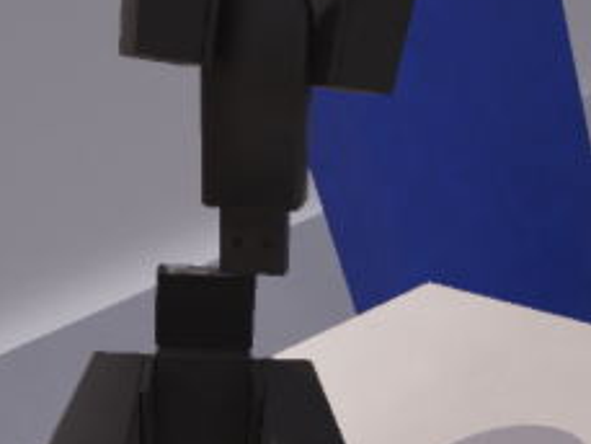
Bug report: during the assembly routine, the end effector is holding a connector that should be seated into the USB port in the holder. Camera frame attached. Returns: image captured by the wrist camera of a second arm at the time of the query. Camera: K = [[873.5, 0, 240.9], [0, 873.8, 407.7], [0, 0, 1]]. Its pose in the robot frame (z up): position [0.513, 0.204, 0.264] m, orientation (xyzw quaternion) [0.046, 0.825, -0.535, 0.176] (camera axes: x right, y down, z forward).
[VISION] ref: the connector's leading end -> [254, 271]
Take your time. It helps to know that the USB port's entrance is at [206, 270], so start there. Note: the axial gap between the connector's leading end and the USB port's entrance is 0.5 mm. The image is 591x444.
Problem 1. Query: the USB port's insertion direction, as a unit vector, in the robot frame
[0.37, 0.11, -0.92]

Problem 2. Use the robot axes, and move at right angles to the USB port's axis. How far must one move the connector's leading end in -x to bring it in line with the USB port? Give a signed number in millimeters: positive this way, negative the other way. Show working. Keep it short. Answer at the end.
Move right ≈ -8.6 mm, along [-0.92, -0.11, -0.38]
Move away from the camera ≈ 1.4 mm, along [0.15, -0.99, -0.06]
x: -8.6 × -0.92 + 1.4 × 0.15 = 8.1 mm
=> -8.1

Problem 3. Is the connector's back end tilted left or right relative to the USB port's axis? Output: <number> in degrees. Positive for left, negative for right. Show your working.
Leading end at [254, 271]
30 mm back along its center line: [256, 95]
If it were straight, that would be at [263, 95]
The difference has a component of 7.1 px left
At about 5.96 px/mm, that's 7.1 / 5.96 = 1.2 mm
Its back end leans asin(1.2 / 30) = 2° that way, so its leading end points right
=> 2

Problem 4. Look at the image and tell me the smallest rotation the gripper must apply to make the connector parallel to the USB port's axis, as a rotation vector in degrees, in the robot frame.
[5, -2, 2]

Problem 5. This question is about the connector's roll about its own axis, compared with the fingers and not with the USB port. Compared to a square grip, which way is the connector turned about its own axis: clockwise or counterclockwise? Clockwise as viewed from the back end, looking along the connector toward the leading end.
clockwise

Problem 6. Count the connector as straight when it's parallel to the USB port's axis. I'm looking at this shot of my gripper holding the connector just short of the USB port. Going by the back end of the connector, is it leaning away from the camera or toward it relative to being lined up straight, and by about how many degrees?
Toward the camera, 5°

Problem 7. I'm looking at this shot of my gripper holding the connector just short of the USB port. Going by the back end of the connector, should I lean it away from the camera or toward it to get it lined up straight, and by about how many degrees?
Away from the camera, 5°

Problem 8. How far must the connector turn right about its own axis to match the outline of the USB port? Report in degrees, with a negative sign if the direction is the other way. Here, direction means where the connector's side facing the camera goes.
13

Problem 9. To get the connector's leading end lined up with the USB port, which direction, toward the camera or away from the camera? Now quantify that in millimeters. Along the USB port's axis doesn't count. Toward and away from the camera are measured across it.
Unclear from this view: somewhere between 5.0 mm toward and 6.0 mm away. A closer look or another angle would help.

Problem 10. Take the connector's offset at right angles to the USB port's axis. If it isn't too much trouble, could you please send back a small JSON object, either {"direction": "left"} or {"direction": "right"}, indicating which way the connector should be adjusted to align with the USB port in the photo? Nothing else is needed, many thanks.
{"direction": "left"}

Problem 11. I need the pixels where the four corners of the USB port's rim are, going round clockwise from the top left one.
[172, 266], [240, 269], [241, 274], [171, 271]

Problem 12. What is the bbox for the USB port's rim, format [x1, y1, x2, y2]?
[171, 266, 241, 274]

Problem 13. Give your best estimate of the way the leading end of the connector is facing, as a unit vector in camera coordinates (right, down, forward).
[-0.01, 0.91, 0.40]

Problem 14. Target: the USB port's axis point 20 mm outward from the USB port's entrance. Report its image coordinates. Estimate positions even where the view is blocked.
[210, 156]

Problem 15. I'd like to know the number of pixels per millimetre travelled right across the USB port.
5.5

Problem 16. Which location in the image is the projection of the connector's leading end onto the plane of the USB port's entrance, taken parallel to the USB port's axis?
[254, 274]
